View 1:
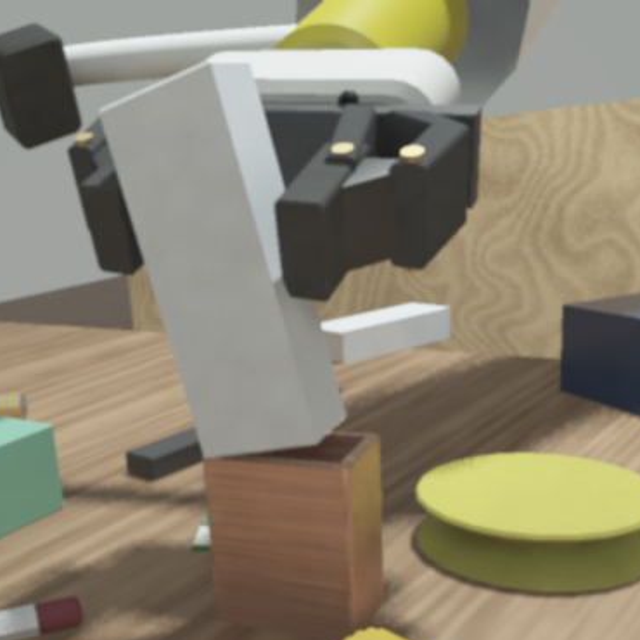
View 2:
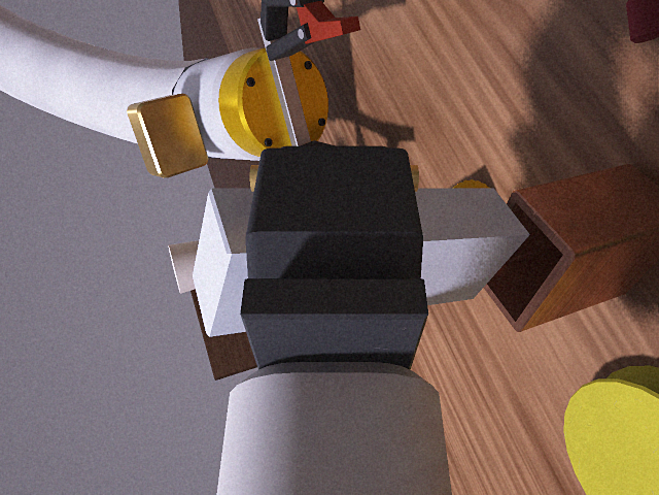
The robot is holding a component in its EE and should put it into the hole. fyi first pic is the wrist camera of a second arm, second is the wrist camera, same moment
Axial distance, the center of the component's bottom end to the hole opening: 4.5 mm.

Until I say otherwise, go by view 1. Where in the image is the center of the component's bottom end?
[275, 439]

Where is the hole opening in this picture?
[290, 444]

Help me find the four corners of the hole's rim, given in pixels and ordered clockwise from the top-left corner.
[215, 453], [248, 429], [366, 436], [340, 463]

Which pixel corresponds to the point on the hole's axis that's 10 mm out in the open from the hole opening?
[288, 406]

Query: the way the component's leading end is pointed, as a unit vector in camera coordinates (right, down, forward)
[0.30, 0.94, 0.18]

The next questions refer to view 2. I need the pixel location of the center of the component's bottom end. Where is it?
[485, 245]

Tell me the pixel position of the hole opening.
[515, 264]

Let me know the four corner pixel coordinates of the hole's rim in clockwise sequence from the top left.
[515, 202], [563, 254], [515, 322], [478, 272]

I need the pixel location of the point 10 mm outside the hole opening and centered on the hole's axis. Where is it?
[488, 272]

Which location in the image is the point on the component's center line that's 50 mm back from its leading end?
[342, 256]

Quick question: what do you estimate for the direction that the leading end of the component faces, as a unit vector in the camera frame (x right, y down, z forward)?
[0.88, -0.07, 0.47]

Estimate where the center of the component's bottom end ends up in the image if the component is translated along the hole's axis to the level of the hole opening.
[496, 242]

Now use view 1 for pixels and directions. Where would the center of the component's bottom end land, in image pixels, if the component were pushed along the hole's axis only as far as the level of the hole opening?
[276, 457]

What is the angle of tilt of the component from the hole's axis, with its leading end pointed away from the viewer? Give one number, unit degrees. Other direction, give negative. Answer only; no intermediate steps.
-3

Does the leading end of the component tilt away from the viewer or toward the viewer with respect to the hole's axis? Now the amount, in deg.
Toward, 3°

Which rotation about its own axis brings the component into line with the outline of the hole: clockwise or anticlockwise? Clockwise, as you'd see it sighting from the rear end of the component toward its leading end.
Anticlockwise

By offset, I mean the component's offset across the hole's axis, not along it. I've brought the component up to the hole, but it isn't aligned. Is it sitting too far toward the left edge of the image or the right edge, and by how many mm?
The left edge, 3.6 mm

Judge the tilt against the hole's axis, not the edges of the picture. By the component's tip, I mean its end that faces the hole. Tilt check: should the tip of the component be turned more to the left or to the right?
left

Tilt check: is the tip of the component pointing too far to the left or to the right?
right

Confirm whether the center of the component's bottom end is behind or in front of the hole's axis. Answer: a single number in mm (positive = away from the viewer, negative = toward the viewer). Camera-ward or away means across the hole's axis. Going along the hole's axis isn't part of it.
-8.9

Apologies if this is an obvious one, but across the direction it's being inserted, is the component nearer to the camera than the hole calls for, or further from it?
nearer

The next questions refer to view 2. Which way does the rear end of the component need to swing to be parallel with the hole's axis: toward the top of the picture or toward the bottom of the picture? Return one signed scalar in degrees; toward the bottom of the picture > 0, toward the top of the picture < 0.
8

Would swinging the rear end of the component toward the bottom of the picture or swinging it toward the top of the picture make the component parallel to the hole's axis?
Down
